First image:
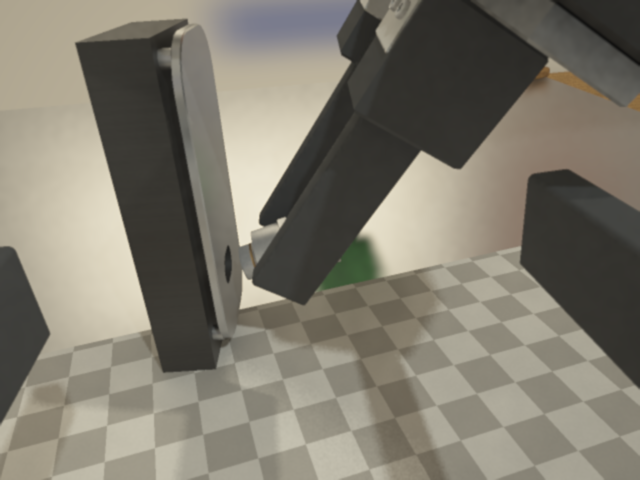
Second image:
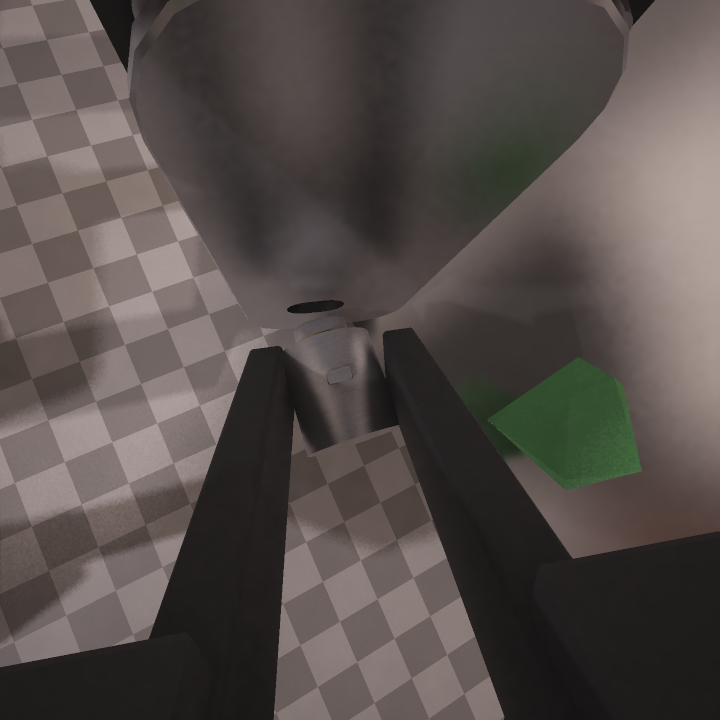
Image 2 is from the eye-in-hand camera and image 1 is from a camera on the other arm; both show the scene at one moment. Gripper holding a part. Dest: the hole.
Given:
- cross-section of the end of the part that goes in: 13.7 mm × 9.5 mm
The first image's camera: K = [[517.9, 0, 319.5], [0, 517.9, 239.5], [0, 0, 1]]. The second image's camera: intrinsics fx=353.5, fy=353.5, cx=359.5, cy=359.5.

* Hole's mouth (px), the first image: [228, 264]
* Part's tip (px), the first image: [243, 263]
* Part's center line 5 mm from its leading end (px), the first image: [257, 258]
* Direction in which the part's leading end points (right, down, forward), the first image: [-0.95, 0.32, -0.01]
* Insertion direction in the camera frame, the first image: [-1.00, 0.06, 0.00]
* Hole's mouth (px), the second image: [315, 307]
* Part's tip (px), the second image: [319, 325]
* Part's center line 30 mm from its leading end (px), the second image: [354, 437]
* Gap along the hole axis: 5.0 mm
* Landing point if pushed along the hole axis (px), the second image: [316, 307]
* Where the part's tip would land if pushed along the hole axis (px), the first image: [228, 264]

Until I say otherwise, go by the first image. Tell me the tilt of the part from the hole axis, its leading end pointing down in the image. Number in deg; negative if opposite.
+15

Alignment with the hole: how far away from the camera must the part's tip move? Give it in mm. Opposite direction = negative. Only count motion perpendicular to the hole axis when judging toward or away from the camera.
-0.3
